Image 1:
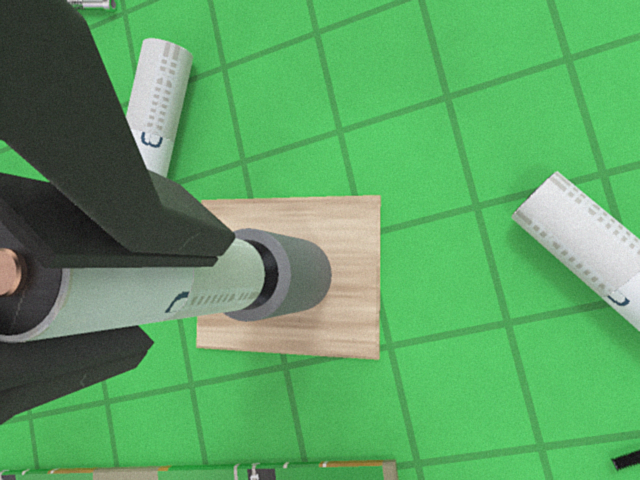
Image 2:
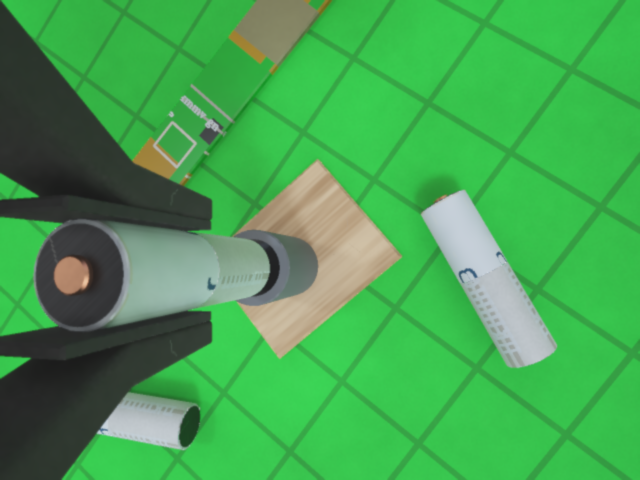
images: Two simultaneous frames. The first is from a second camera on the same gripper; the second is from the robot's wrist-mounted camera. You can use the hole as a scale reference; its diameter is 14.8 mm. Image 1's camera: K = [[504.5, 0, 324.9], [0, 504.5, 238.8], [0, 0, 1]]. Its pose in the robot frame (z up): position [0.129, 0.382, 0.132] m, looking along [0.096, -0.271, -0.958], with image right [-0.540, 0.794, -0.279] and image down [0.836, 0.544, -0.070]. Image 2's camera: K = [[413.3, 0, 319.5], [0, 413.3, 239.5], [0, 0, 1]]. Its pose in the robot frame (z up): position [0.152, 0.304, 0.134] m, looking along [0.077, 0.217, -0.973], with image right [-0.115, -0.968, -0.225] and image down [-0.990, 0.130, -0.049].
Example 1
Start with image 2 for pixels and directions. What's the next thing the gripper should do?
It's lined up and straight, so guide it straight in.
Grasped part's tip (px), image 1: (231, 274)
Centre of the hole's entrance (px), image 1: (246, 274)
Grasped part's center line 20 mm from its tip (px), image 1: (174, 274)
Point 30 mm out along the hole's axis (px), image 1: (162, 274)
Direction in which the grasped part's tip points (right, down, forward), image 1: [0.28, 0.07, 0.96]
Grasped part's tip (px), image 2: (242, 268)
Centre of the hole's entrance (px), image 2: (252, 267)
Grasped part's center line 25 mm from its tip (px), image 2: (186, 270)
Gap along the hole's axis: 6.6 mm
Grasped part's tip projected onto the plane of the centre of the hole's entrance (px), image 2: (252, 267)
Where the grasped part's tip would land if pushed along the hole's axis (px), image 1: (246, 274)
